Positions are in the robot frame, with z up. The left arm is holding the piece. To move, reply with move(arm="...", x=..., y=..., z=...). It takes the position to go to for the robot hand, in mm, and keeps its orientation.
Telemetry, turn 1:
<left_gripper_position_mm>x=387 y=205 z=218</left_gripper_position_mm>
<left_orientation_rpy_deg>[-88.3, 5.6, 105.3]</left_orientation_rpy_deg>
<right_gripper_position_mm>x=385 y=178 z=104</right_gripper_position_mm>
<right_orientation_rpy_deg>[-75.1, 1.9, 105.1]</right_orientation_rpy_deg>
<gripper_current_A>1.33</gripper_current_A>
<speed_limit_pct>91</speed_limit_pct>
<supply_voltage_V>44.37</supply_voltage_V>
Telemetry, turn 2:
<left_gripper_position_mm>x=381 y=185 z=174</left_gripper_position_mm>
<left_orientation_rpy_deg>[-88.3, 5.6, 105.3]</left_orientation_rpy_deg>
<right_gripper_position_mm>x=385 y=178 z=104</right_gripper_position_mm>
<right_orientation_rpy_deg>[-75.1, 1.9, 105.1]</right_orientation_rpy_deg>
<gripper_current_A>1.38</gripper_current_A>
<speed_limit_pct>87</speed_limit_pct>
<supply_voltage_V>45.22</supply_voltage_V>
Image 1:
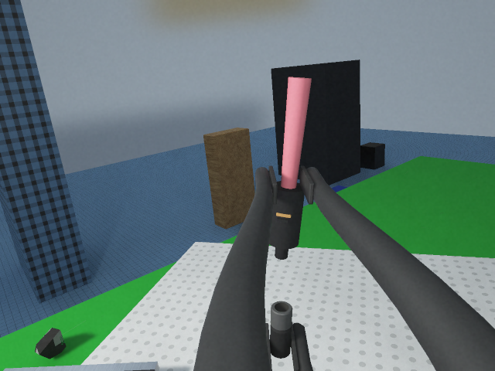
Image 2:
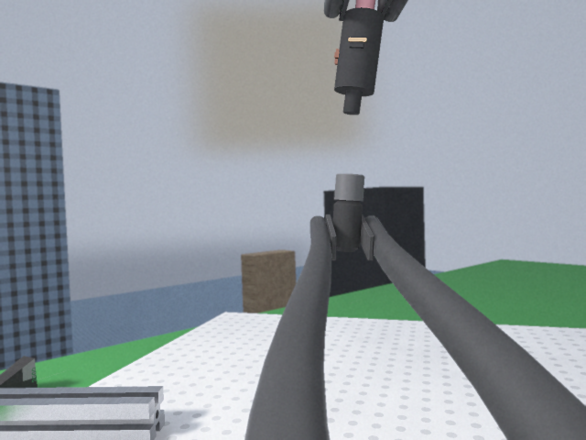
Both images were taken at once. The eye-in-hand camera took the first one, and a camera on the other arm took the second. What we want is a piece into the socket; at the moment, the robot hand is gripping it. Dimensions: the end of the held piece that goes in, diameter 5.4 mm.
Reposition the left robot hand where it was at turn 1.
move(arm="left", x=387, y=205, z=218)
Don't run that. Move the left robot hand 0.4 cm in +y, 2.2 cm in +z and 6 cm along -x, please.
move(arm="left", x=321, y=189, z=196)
